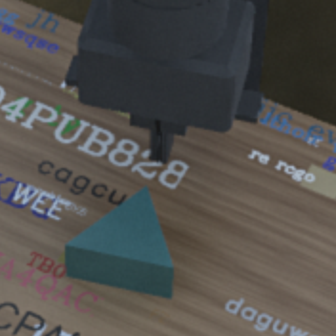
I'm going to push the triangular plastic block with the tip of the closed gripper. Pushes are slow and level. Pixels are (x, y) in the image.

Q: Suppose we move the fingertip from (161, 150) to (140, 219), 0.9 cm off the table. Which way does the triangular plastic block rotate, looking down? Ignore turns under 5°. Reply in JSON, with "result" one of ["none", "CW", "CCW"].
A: {"result": "none"}
